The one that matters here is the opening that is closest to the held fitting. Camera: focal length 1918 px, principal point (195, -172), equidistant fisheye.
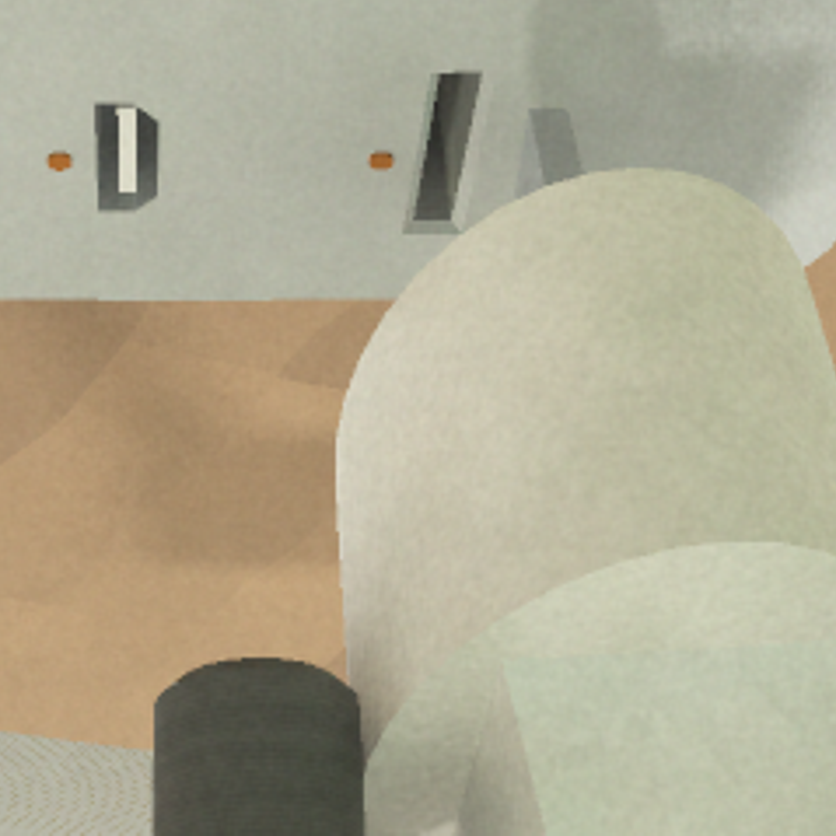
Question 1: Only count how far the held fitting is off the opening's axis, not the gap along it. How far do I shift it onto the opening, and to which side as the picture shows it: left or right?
6.2 mm to the left
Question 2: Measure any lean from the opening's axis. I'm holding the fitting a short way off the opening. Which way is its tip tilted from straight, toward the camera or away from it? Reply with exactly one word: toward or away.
away
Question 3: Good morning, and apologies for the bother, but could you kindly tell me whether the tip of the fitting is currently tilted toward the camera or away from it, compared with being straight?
Away
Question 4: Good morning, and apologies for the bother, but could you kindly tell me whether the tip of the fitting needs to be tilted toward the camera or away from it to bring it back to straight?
Toward
